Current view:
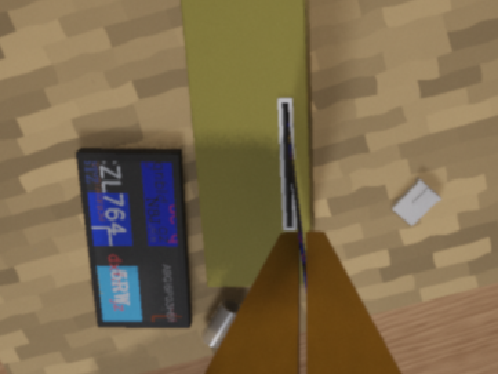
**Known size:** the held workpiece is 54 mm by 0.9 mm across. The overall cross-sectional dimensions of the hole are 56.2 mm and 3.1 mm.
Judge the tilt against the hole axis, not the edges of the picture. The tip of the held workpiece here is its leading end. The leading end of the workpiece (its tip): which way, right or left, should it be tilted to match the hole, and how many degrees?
Right, 2°
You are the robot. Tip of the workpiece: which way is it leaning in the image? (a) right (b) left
b
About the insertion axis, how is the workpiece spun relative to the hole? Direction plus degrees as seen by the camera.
CCW 5°
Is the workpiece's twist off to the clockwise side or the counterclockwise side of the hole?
counterclockwise
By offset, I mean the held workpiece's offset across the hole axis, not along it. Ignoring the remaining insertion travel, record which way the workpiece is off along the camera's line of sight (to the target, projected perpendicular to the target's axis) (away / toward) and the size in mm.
Away, 7.1 mm
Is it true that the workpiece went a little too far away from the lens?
Yes
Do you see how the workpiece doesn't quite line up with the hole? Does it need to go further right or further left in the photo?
It needs to go further left.
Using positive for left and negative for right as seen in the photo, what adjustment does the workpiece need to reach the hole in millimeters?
+4.1 mm
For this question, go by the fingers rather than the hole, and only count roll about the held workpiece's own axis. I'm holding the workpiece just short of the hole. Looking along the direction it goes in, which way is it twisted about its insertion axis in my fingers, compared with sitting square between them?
Counterclockwise
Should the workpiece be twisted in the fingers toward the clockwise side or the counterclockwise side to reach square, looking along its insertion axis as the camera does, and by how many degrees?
the clockwise side, 5 degrees
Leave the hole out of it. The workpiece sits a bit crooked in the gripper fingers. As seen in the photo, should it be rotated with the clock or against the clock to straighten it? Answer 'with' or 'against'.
with
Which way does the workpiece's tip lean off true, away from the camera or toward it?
Away
